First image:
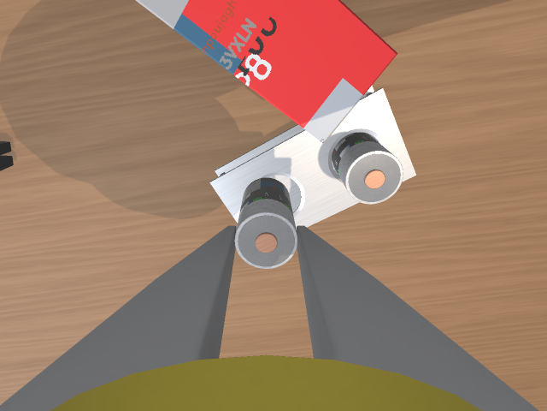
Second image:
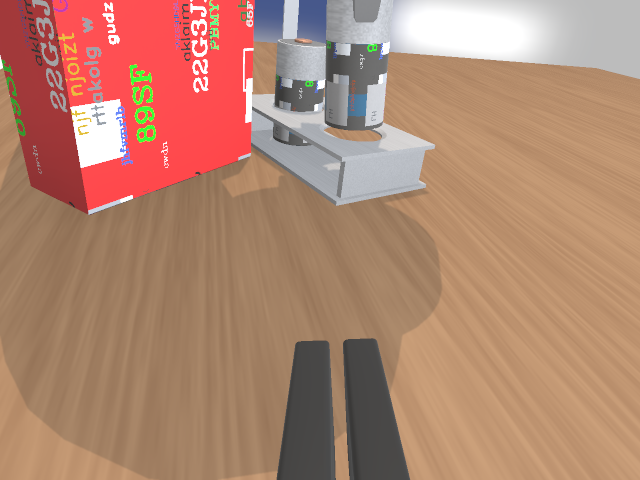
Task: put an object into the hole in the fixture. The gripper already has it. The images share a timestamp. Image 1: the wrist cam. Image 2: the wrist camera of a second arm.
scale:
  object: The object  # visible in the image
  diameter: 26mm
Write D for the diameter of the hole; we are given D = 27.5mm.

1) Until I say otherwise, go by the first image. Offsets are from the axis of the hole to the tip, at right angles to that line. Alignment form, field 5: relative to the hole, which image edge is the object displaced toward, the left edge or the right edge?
Left edge
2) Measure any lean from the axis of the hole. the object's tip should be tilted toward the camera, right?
yes
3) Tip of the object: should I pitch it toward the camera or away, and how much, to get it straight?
Toward, 5°
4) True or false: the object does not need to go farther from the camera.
False
